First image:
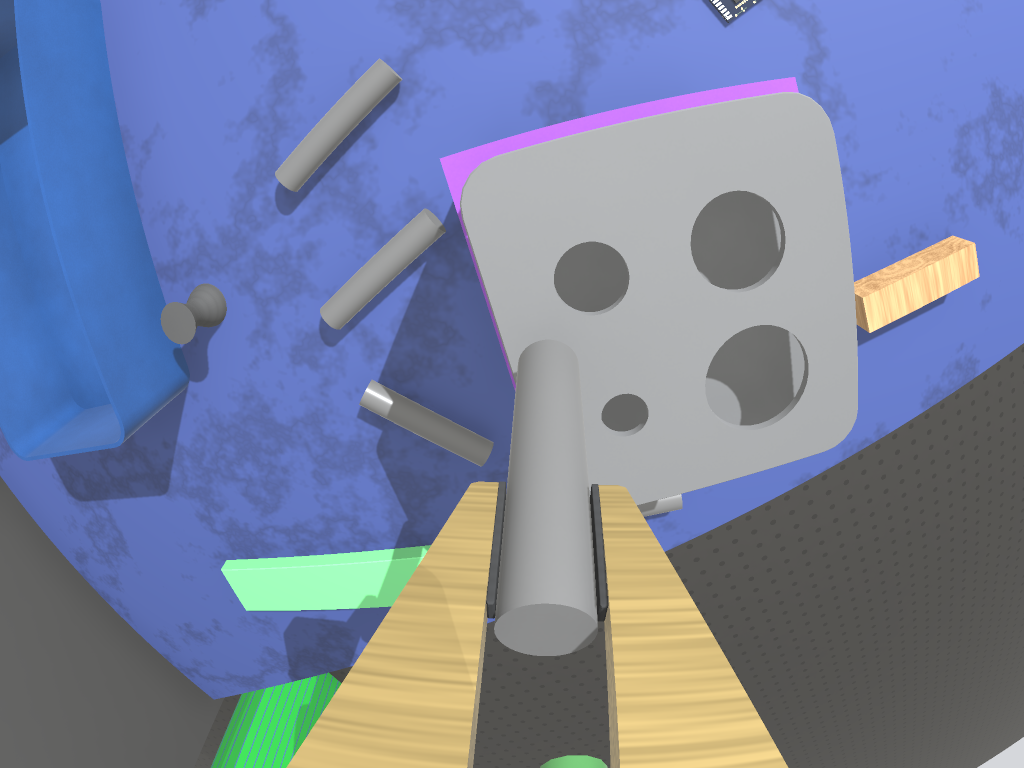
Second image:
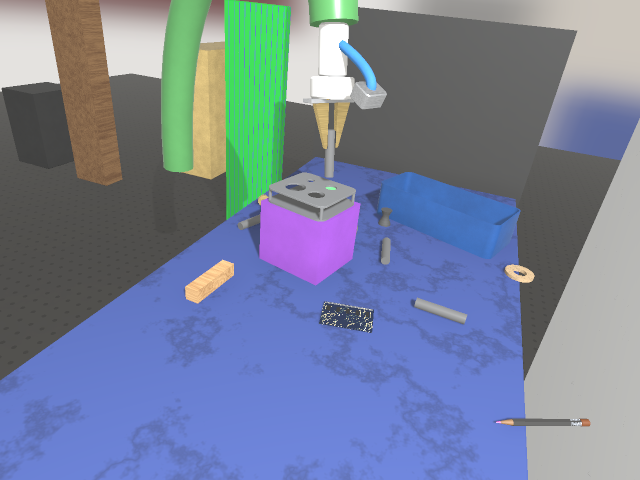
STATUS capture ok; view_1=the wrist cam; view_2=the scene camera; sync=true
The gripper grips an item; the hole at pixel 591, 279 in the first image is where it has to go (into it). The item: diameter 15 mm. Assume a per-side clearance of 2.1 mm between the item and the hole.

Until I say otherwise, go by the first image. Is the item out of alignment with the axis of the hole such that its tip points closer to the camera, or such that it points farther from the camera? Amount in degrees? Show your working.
If it were straight, the item would be seen about 22° from end-on
It's seen about 31° from end-on
Its rear end leans 31 - 22 = 9° farther from the camera, so its tip points closer to the camera
Final answer: 9 degrees closer
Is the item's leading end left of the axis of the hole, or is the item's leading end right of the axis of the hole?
left
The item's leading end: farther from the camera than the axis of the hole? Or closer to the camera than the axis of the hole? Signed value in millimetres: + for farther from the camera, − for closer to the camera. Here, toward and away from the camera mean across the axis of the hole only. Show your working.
The first image: tip at [548, 366], hole at [591, 279]
The second image: tip at [328, 176], hole at [330, 187]
Let g be the gap along the axis, d the offset away from the first image's camera, and s the offset to the right in the first image
s ≈ -15.6 mm
In the first image it looks 14.7 mm out along the axis: 0.25 g + 0.94 d + 0.21 s = 14.7
In the second image it looks 17.2 mm out along the axis: 0.93 g + 0.2 d - 0.31 s = 17.2
Solving: g = 9.7 mm, d = 16.5 mm
Final answer: 16.5
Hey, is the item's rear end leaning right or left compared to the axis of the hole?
left
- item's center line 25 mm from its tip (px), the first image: [548, 428]
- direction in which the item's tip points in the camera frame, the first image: [0.05, -0.54, 0.84]
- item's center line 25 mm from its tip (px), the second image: [329, 161]
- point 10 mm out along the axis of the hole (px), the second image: [331, 181]
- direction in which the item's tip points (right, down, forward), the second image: [-0.02, 0.94, 0.35]
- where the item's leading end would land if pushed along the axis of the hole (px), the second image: [328, 182]
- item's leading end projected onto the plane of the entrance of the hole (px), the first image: [547, 352]
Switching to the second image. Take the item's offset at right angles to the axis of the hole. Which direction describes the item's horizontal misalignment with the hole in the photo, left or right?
Left
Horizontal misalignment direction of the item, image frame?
left
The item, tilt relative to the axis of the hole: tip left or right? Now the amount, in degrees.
5 degrees right
